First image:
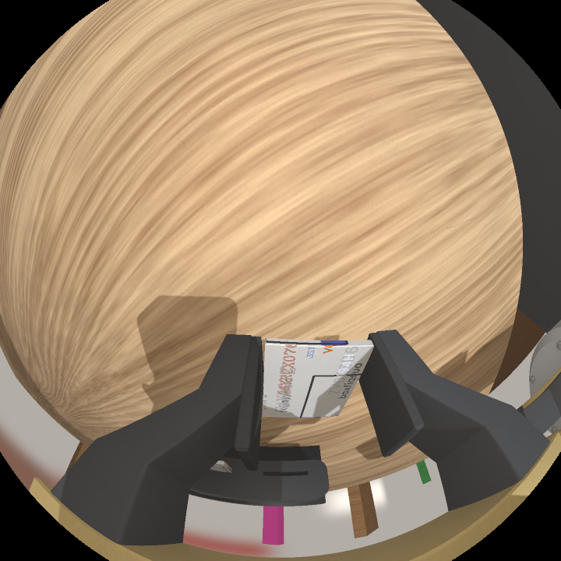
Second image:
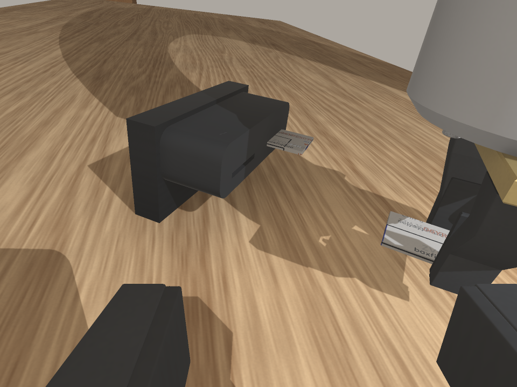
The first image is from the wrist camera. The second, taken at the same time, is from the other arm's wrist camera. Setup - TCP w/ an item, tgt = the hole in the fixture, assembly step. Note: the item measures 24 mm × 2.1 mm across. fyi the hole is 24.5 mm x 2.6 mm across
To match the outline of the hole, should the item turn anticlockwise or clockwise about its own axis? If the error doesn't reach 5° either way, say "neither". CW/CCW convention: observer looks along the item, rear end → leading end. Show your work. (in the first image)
Across its leading end, its midline runs from x=262, y=413 to x=337, y=413
Matched to the hole, that would run from x=262, y=413 to x=337, y=413
So it's rolled about 0°
Final answer: neither
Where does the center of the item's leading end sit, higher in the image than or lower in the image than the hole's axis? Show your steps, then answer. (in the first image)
Leading end at x=301, y=415, hole at x=285, y=473
Gap along the axis ≈ 65.1 mm
Pushed straight in, it lands at x=292, y=463
Its miss has a component of 10.4 px toward the top of the picture
Scale that way ≈ 1.54 px/mm
Offset = 10.4 / 1.54 = 6.8 mm
Final answer: Higher
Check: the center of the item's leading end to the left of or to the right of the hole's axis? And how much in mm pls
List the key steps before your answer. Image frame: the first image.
Leading end at x=301, y=415, hole at x=285, y=473
Gap along the axis ≈ 65.1 mm
Pushed straight in, it lands at x=292, y=463
Its miss has a component of 6.9 px to the right
Scale that way ≈ 1.83 px/mm
Offset = 6.9 / 1.83 = 3.8 mm
Final answer: Right, 3.8 mm
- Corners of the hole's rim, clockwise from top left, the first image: x=262, y=471, x=308, y=470, x=308, y=475, x=262, y=475
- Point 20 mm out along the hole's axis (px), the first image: x=286, y=466
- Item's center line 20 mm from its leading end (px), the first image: x=312, y=378
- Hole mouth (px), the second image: x=243, y=165
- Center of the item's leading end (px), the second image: x=385, y=226
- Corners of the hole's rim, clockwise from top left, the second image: x=232, y=173, x=254, y=153, x=254, y=158, x=231, y=178
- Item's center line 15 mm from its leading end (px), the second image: x=425, y=240
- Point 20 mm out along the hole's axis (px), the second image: x=285, y=177
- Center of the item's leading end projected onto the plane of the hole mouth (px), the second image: x=239, y=181
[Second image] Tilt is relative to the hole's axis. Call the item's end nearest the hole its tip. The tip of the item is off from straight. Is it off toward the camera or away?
away
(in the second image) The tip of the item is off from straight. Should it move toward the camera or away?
toward
